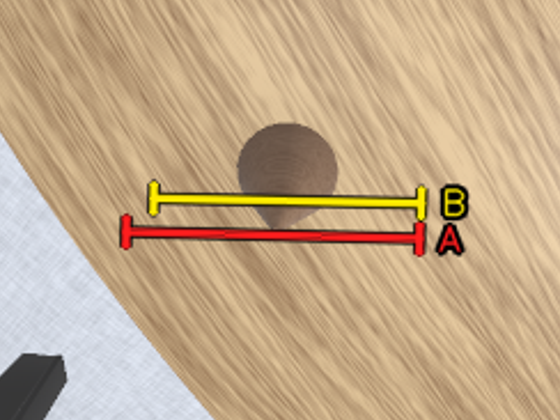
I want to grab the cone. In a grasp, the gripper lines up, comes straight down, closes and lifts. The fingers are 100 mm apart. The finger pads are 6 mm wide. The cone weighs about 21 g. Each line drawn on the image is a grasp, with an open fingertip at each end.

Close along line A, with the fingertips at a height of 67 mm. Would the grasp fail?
Yes.
